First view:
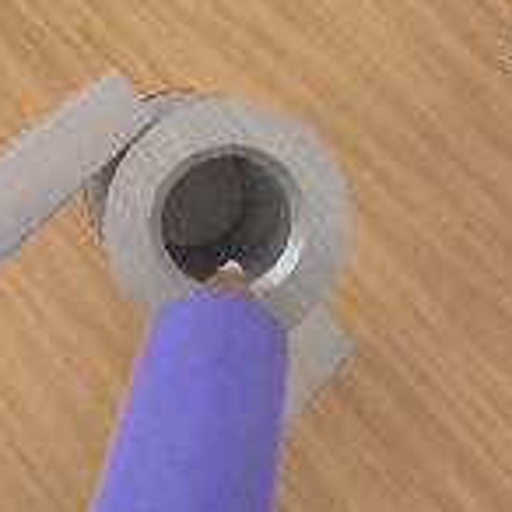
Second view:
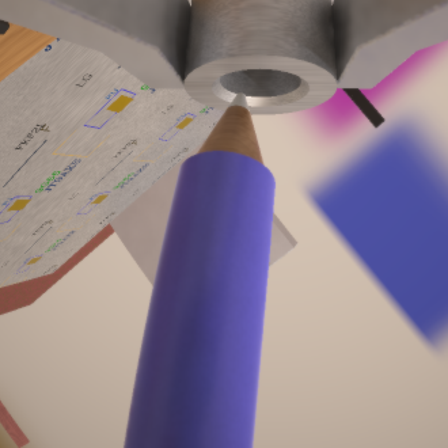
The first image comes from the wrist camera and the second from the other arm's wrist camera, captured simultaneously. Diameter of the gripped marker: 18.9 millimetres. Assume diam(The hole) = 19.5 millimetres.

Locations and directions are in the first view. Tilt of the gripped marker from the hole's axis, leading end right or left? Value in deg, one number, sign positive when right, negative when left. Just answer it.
15
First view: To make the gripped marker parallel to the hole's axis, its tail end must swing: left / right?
right
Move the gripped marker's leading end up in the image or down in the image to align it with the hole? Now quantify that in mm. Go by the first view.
up, 5.7 mm
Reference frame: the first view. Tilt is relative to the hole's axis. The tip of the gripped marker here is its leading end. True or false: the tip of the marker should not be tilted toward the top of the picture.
True
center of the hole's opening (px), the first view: [229, 224]
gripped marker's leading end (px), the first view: [232, 266]
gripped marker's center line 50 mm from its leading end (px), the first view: [189, 484]
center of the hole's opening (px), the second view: [260, 89]
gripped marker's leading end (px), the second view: [241, 95]
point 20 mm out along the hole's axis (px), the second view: [259, 172]
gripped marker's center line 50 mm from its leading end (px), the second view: [206, 312]
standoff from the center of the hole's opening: 3.0 mm
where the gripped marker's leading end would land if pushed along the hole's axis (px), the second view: [241, 83]
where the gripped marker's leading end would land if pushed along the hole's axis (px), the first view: [229, 263]
